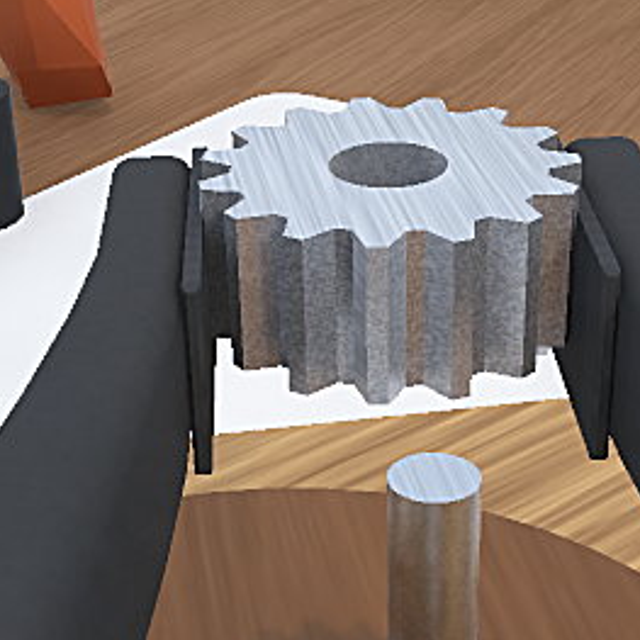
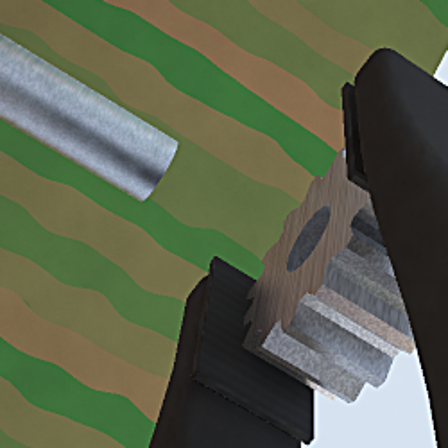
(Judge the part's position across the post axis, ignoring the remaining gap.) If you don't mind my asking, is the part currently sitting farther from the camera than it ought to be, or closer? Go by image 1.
closer

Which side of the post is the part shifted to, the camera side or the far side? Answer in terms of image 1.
The camera side, 4.4 mm.

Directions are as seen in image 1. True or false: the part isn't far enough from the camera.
True

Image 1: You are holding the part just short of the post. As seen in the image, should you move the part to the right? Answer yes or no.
Yes

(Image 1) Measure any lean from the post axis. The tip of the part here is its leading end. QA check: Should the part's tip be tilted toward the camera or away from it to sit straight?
The tip should be tilted 2° toward the camera.
